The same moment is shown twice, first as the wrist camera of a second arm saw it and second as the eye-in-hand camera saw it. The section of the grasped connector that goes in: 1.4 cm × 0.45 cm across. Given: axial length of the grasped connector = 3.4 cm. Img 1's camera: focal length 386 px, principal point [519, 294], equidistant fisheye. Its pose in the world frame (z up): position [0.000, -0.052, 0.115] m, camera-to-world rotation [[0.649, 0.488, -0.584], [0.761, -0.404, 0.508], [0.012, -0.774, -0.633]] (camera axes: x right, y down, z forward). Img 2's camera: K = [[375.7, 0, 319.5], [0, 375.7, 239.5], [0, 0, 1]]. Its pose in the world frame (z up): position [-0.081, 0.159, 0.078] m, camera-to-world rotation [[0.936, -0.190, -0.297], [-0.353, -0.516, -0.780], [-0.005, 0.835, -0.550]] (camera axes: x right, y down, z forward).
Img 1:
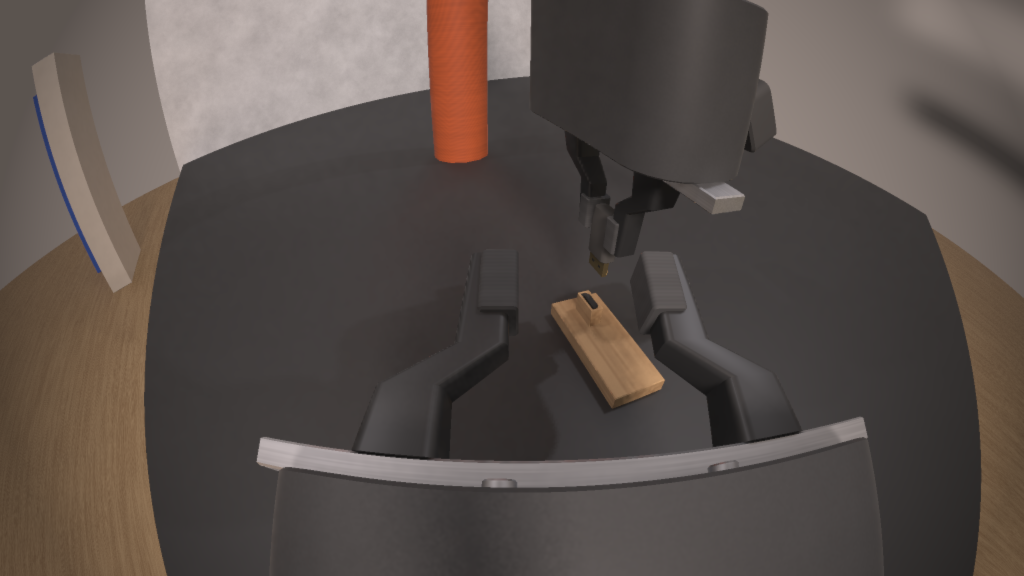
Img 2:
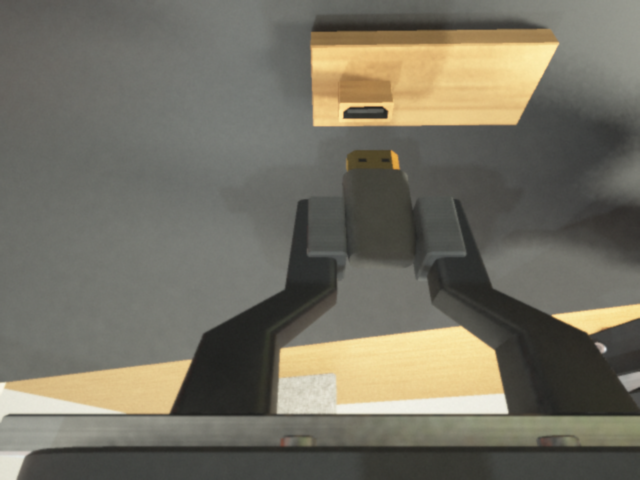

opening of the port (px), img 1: [590, 300]
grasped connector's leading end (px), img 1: [598, 269]
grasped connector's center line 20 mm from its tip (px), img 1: [604, 235]
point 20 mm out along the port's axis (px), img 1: [595, 271]
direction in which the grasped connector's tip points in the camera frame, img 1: [-0.02, 0.78, 0.63]
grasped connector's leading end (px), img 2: [371, 155]
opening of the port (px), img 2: [365, 112]
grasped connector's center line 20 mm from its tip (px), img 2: [377, 211]
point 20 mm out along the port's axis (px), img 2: [370, 158]
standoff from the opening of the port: 20.8 mm
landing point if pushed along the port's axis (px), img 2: [367, 107]
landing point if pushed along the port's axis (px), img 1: [593, 300]

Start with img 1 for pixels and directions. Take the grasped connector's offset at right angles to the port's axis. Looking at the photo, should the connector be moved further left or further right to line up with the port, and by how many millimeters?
Further left, 1.7 mm

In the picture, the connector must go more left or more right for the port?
More left

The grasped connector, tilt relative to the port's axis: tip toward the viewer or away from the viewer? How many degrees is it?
1° toward

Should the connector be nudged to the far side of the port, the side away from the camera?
No

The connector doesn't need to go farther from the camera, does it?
No, it doesn't.
